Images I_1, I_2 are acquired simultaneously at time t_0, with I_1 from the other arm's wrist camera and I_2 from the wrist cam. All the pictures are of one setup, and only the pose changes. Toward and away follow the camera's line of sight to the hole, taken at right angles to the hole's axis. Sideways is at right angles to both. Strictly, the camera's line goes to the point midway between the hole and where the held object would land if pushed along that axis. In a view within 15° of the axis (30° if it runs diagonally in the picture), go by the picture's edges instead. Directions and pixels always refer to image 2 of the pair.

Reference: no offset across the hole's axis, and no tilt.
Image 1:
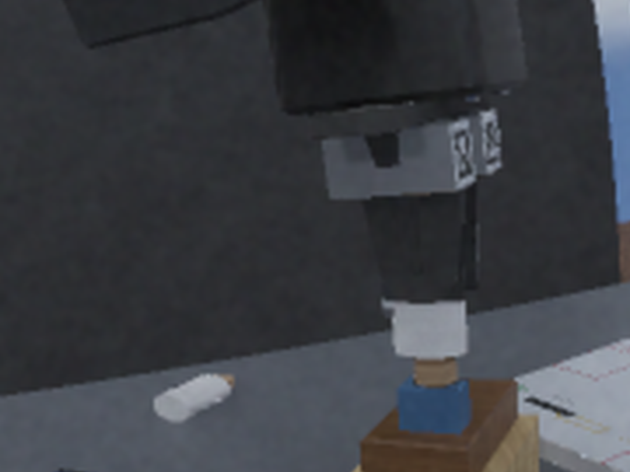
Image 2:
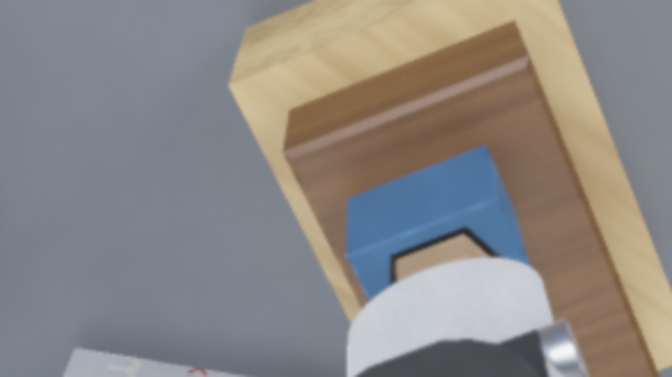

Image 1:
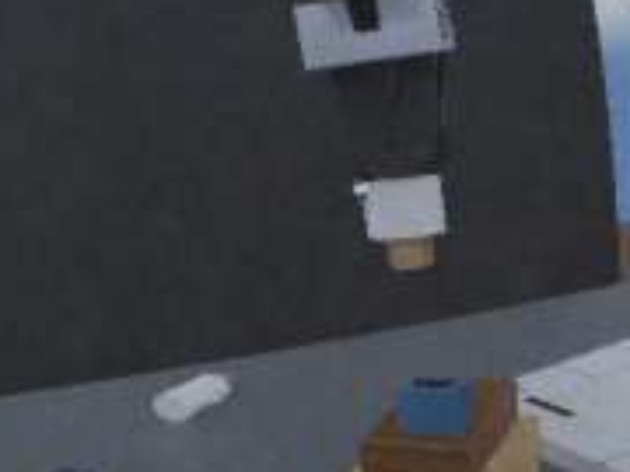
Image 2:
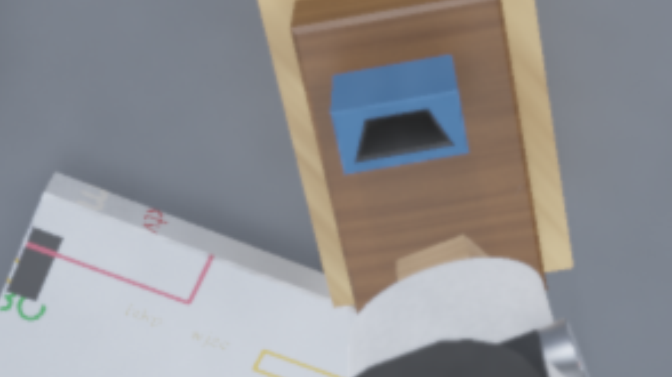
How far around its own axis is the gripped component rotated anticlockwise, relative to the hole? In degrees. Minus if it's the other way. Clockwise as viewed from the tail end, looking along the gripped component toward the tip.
12.3
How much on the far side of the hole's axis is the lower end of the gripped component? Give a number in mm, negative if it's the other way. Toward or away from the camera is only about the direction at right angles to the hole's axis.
-1.5
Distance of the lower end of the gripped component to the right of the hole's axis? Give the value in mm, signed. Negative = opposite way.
3.6
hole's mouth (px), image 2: x=400, y=134
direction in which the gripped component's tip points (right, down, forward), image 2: [-0.04, -0.31, 0.95]

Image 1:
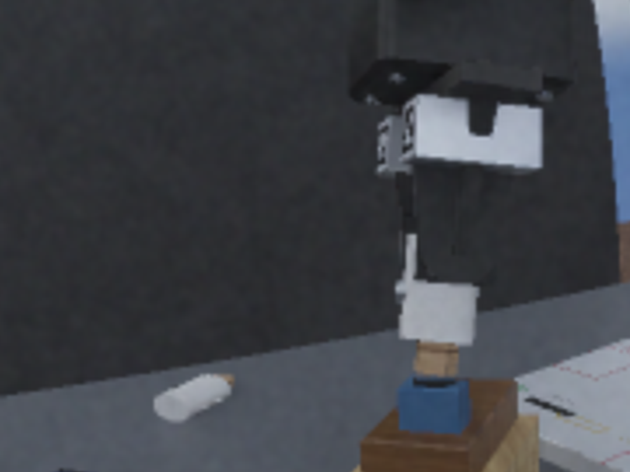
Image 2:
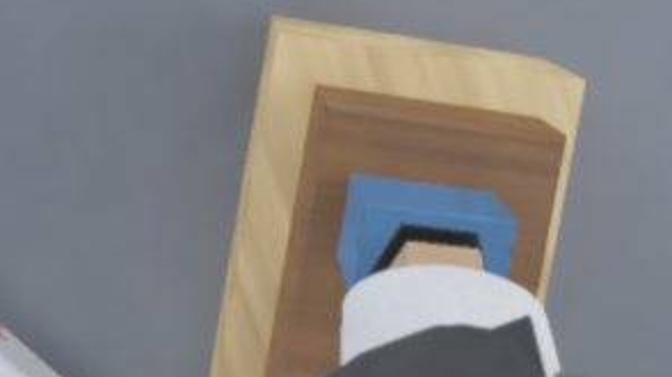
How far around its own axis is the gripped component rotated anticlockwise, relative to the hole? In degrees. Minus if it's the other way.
2.9
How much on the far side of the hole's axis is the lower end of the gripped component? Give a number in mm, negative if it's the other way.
0.0
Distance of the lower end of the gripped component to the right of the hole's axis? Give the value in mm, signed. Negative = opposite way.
-0.1
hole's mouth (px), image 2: x=434, y=256
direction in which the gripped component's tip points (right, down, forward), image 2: [-0.04, -0.31, 0.95]

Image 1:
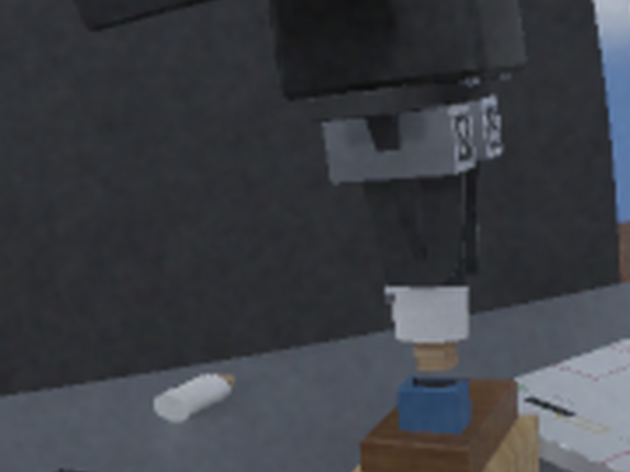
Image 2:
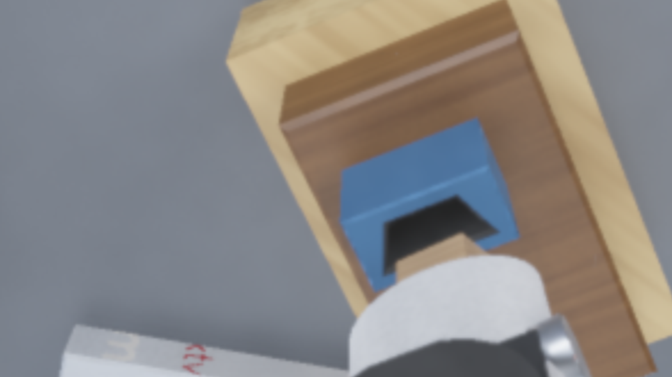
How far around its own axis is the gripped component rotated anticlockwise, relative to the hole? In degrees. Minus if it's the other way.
3.5
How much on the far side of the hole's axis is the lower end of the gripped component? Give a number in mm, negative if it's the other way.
1.9
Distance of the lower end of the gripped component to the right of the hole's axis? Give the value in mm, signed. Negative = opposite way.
0.5
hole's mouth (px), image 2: x=430, y=231
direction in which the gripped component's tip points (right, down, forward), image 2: [-0.04, -0.31, 0.95]

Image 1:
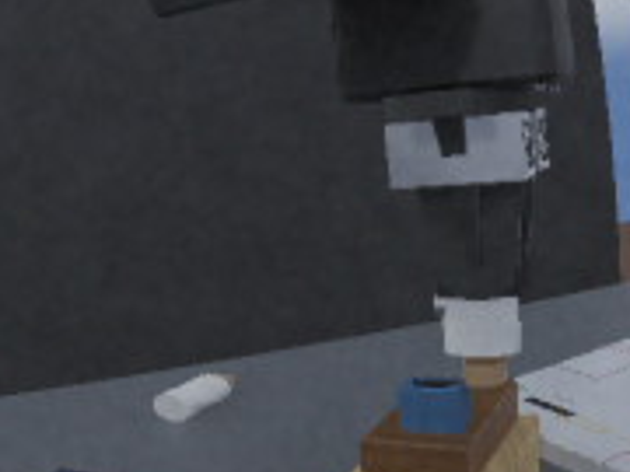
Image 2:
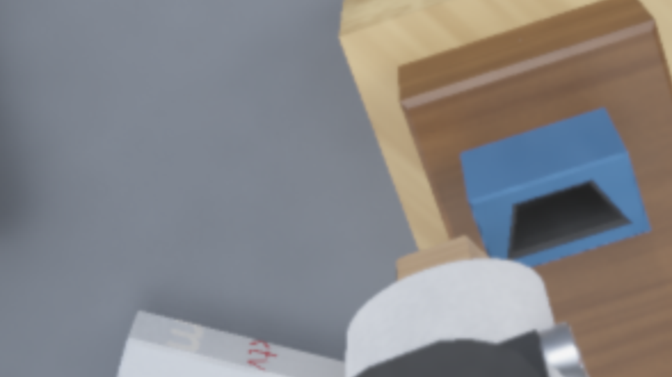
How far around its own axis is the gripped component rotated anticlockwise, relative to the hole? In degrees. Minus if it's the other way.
2.0
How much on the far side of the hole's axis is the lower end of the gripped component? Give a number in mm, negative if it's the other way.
2.8
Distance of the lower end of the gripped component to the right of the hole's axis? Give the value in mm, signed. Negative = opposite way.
-15.0
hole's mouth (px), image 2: x=560, y=217
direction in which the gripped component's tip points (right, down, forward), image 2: [-0.04, -0.31, 0.95]

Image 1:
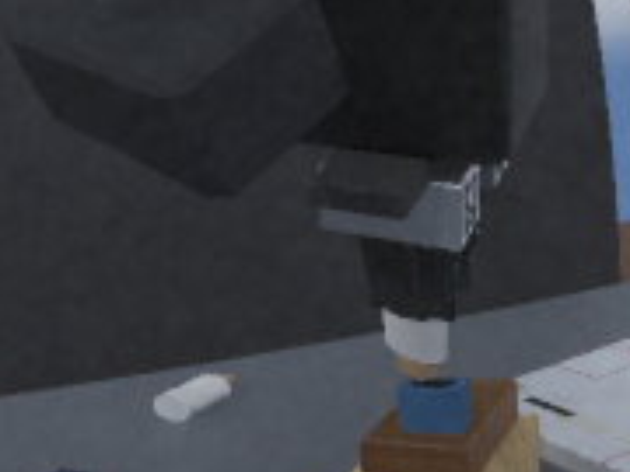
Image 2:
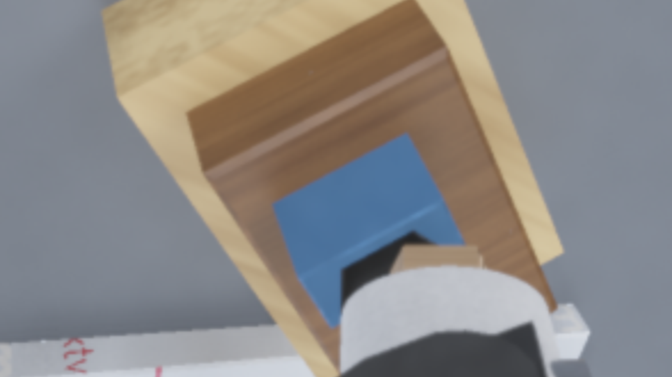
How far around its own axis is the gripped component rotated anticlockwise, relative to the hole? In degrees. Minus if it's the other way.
-23.1
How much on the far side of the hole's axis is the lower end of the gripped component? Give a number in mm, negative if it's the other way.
-0.2
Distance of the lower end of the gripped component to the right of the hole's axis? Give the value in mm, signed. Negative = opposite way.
5.6
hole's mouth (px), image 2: x=387, y=266
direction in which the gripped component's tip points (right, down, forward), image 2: [-0.04, -0.31, 0.95]
